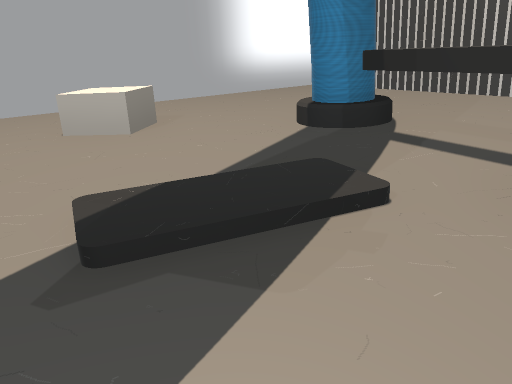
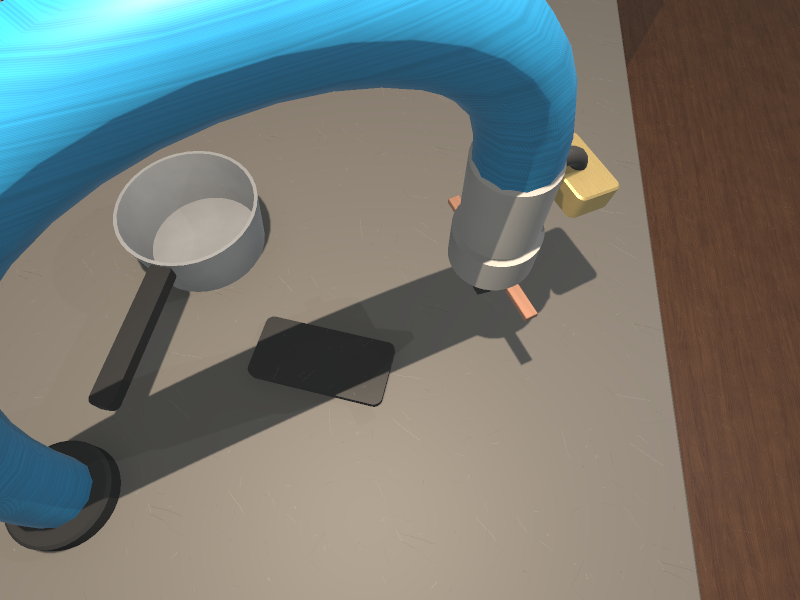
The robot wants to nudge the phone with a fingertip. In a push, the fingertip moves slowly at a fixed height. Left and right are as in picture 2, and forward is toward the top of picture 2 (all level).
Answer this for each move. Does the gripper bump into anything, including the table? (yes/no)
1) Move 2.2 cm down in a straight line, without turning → no
